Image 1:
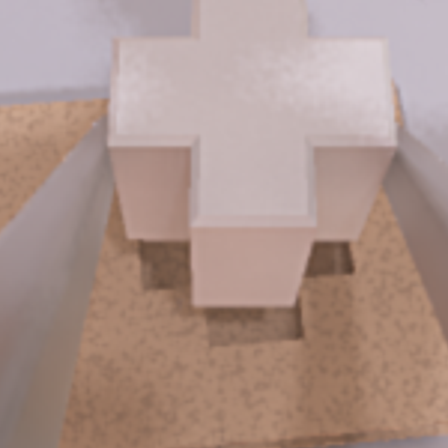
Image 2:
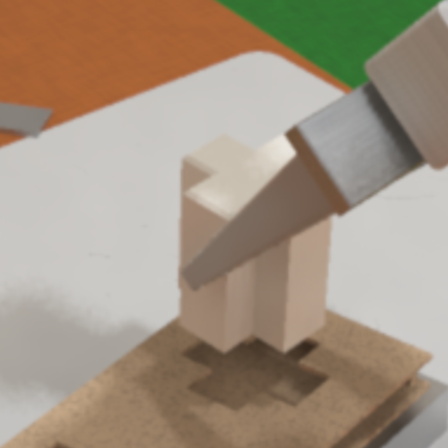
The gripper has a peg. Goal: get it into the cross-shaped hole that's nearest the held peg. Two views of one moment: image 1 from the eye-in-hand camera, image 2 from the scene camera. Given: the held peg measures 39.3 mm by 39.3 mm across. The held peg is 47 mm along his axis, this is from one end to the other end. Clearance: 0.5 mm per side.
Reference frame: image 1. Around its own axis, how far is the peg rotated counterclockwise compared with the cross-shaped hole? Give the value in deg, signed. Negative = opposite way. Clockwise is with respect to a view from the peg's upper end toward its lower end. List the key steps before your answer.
Across its lower end, its midline runs from [136, 195] to [346, 196]
Matched to the cross-shaped hole, that would run from [137, 205] to [345, 186]
So it's rolled about 6° clockwise
So: -6
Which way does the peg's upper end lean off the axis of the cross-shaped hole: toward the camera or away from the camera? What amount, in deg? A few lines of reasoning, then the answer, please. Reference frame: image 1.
If it were straight, the peg would be seen about 23° from end-on
It's seen about 19° from end-on
Its upper end leans 23 - 19 = 4° toward the camera, so its lower end points away from the camera
So: 4° toward
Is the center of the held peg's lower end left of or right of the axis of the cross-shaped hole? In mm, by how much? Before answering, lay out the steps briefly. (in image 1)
Lower end at [241, 195], cross-shaped hole at [243, 237]
Gap along the axis ≈ 19.5 mm
Pushed straight in, it lands at [235, 235]
Its miss has a component of 9.2 px left
Scale that way ≈ 5.25 px/mm
Offset = 9.2 / 5.25 = 1.8 mm
So: 1.8 mm left
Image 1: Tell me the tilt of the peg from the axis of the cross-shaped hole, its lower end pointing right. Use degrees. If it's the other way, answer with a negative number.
1
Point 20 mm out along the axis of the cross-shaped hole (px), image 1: [251, 197]
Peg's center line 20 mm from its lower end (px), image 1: [245, 155]
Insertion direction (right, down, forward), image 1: [-0.02, 0.52, 0.85]
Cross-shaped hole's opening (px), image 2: [254, 365]
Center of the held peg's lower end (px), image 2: [250, 310]
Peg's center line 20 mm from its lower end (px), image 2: [253, 252]
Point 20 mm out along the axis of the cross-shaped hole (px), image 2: [255, 306]
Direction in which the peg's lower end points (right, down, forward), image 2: [-0.03, 0.81, 0.58]
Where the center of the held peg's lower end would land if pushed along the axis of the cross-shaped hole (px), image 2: [249, 367]
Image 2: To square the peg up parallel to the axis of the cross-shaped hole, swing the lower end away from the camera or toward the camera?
Toward
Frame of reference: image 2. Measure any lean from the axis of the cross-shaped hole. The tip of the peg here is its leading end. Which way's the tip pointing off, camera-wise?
Away from the camera.
